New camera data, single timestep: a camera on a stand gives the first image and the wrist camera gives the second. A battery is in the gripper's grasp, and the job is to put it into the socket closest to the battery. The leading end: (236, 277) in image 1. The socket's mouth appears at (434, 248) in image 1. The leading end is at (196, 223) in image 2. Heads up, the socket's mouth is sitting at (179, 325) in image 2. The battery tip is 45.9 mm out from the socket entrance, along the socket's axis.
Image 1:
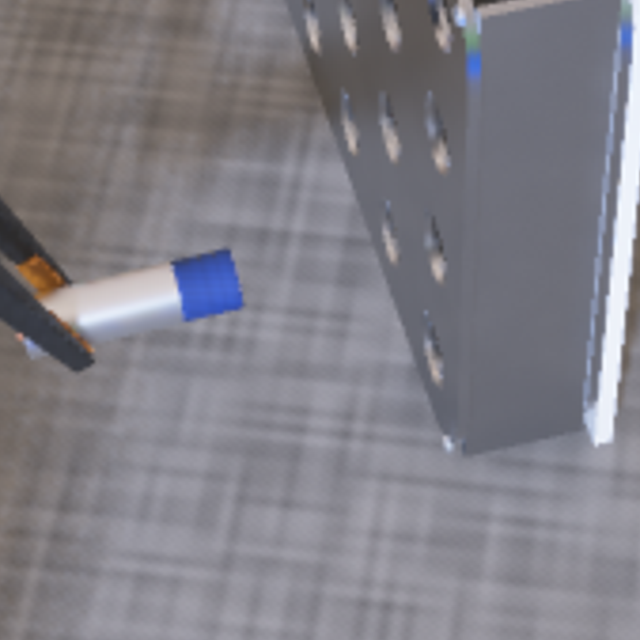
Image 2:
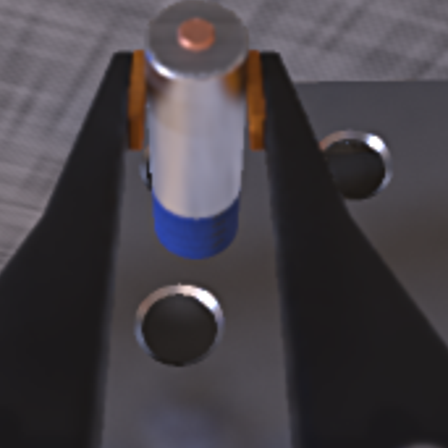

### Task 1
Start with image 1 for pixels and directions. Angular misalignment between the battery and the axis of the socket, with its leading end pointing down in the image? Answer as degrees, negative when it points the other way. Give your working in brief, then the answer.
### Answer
Leading end at (236, 277)
30 mm back along its center line: (108, 308)
If it were straight, that would be at (107, 305)
The difference has a component of 3.1 px down in the image
At about 4.42 px/mm, that's 3.1 / 4.42 = 0.7 mm
Its back end leans asin(0.7 / 30) = 1° that way, so its leading end points up in the image
So: -1

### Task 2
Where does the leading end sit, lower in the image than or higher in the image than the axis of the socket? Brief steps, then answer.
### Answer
Leading end at (236, 277), socket at (434, 248)
Gap along the axis ≈ 45.9 mm
Pushed straight in, it lands at (430, 236)
Its miss has a component of 12.5 px up in the image
Scale that way ≈ 4.34 px/mm
Offset = 12.5 / 4.34 = 2.9 mm
So: higher

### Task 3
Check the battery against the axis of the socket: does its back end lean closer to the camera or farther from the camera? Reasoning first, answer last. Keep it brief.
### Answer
If it were straight, the battery would be seen about 83° from end-on
It's seen about 85° from end-on
Its back end leans 85 - 83 = 2° farther from the camera, so its leading end points closer to the camera
So: farther

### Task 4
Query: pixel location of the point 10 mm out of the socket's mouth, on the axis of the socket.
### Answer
(392, 257)

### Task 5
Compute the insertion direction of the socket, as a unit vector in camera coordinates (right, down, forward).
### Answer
[0.97, -0.21, 0.16]

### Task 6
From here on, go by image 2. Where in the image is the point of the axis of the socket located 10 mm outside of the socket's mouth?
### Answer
(178, 305)

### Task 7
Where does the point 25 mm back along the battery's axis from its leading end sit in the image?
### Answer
(196, 141)

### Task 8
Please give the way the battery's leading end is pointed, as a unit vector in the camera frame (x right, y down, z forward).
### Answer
[0.00, 0.70, 0.71]

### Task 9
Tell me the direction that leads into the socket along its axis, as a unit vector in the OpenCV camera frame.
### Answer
[0.00, 0.68, 0.74]

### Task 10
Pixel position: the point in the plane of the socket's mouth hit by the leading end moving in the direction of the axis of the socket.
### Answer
(196, 326)

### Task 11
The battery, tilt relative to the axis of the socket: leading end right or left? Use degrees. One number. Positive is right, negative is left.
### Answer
0
